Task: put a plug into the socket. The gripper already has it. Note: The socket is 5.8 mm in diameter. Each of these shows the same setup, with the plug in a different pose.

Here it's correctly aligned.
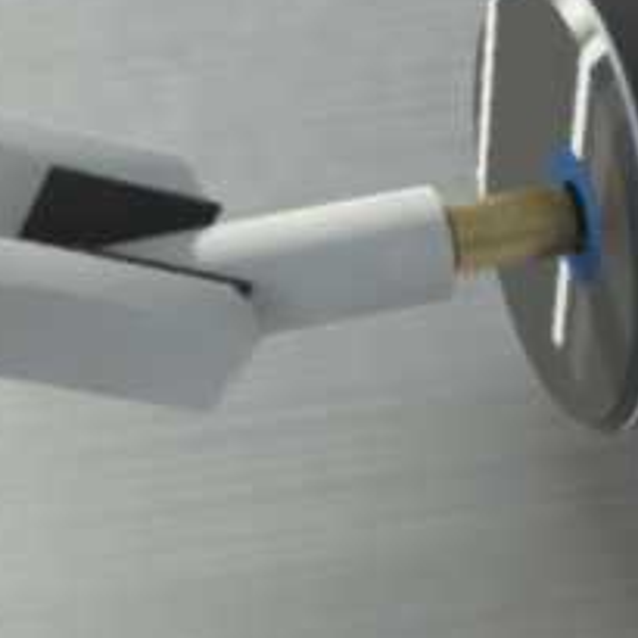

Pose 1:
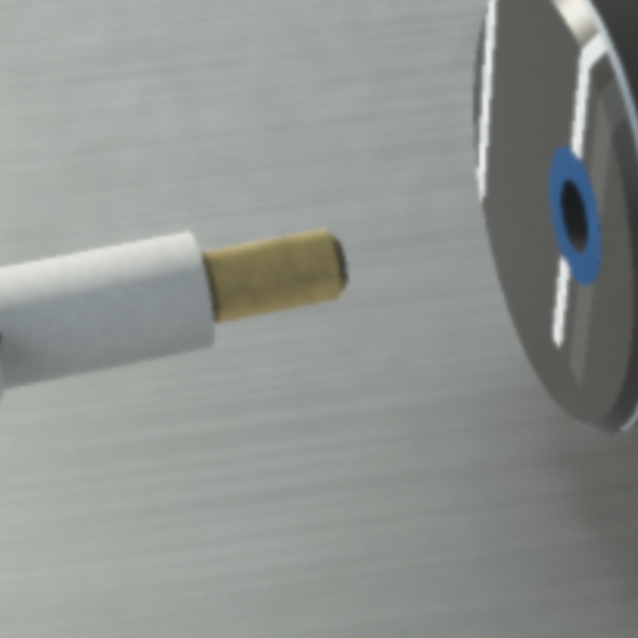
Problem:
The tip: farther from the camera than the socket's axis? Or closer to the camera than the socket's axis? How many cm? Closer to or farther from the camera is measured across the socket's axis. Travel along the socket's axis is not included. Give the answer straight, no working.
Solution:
farther, 0.01 cm
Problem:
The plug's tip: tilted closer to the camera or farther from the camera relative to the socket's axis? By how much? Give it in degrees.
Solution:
0°
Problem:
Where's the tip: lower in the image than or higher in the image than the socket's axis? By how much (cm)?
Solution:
0.00 cm
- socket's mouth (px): (574, 216)

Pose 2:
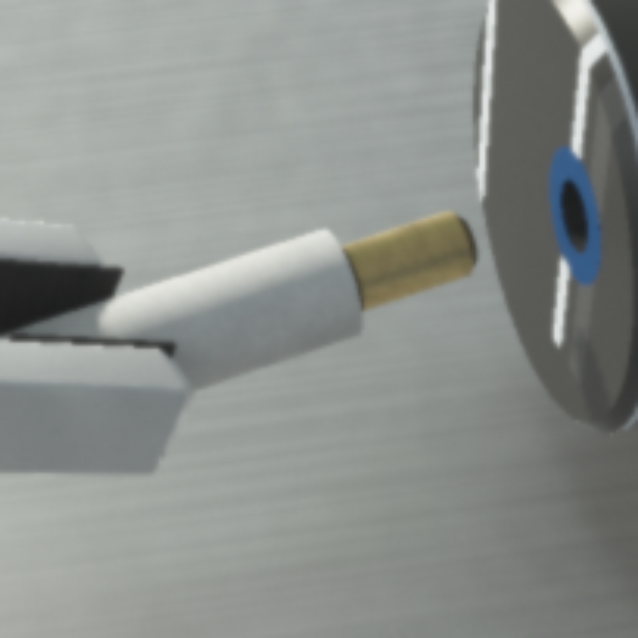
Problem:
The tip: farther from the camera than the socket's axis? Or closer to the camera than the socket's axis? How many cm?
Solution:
farther, 0.73 cm
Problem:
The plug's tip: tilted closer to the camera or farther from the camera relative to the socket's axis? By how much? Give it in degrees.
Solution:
farther, 2°
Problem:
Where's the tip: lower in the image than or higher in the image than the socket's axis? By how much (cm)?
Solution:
lower, 0.03 cm
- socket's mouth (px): (574, 216)

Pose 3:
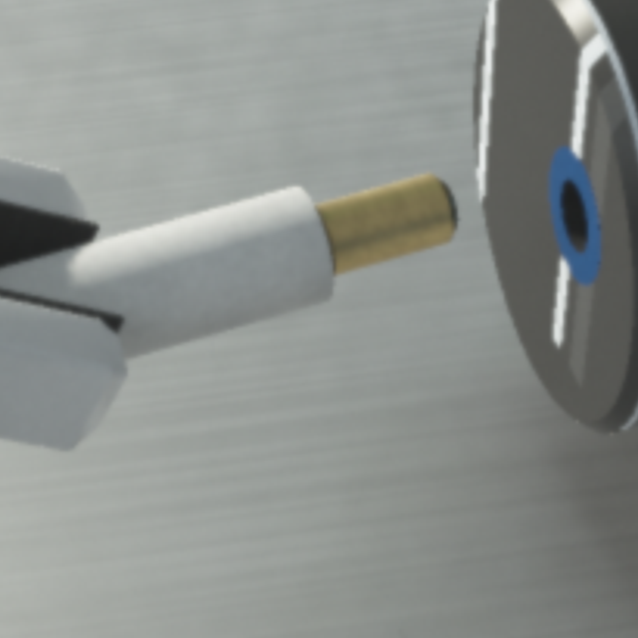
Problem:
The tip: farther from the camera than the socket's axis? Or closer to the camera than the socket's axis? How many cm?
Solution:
closer, 0.24 cm
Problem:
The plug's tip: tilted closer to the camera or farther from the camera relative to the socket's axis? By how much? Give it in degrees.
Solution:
farther, 4°
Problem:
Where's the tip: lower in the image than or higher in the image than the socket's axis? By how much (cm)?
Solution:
higher, 0.26 cm
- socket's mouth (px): (574, 216)
